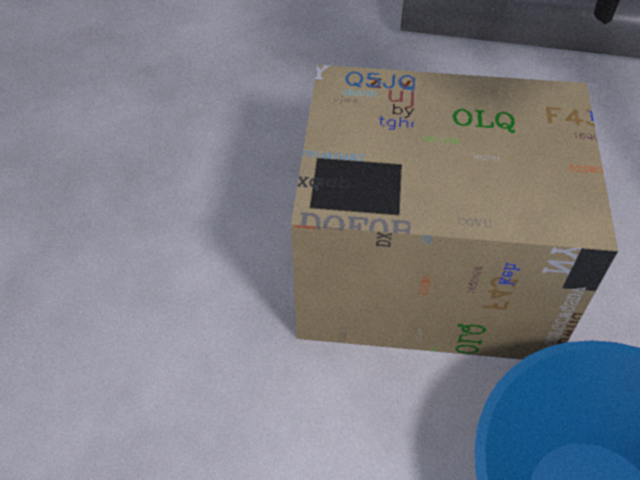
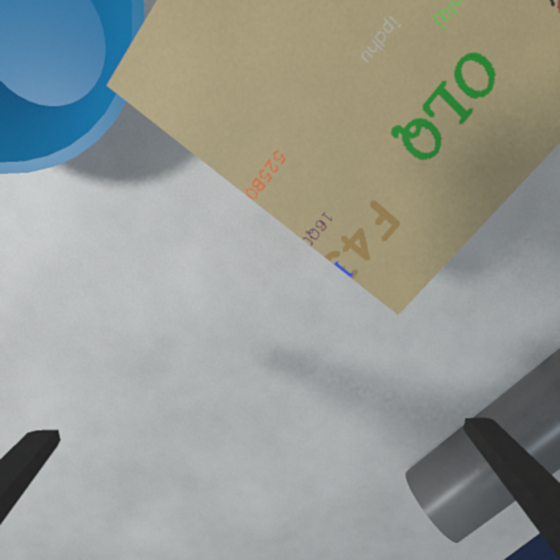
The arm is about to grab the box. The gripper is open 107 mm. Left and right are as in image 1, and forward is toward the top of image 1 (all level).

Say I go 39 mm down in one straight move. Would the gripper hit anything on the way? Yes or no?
No
